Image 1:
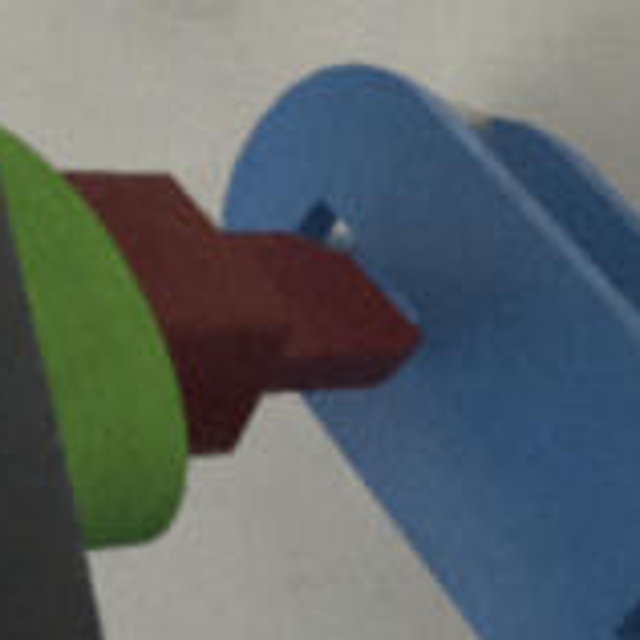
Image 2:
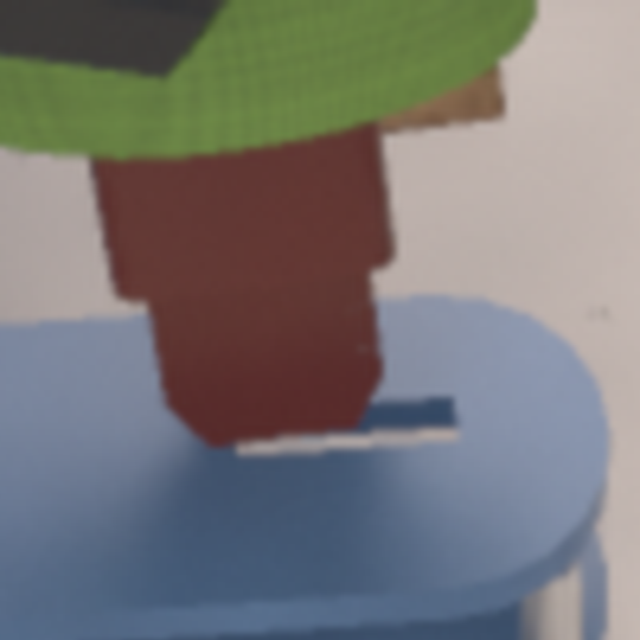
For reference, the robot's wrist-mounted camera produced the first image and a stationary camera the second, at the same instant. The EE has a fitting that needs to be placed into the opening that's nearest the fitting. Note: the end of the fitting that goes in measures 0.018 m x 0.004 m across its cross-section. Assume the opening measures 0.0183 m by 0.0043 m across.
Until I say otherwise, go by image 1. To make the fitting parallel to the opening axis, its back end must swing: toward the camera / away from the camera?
toward
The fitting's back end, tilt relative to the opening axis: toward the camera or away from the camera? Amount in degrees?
away, 4°
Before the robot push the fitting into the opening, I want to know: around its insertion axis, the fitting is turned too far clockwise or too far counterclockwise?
Too far counterclockwise
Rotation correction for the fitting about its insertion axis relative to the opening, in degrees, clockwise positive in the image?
+2
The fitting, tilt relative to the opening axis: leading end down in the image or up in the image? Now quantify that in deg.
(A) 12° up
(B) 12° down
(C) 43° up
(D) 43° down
A
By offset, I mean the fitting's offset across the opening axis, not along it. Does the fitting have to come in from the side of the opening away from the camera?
No
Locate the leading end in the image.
(380, 306)
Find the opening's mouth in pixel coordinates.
(354, 273)
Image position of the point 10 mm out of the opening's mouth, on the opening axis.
(283, 253)
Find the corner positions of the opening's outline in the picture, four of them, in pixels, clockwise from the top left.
(319, 196), (419, 318), (391, 353), (294, 230)
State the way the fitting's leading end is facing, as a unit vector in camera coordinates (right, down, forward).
[0.77, -0.04, 0.63]
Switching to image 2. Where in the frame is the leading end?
(281, 427)
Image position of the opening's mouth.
(345, 425)
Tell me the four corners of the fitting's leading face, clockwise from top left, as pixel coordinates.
(207, 425), (352, 406), (355, 429), (209, 448)
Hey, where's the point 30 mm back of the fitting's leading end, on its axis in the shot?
(236, 140)
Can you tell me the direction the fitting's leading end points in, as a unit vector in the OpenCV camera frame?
[0.10, 0.56, 0.82]
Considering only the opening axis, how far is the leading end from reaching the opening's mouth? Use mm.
0.7 mm
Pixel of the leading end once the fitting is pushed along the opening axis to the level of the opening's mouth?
(281, 432)
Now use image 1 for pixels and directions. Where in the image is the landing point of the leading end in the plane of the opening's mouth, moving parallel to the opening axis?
(384, 307)
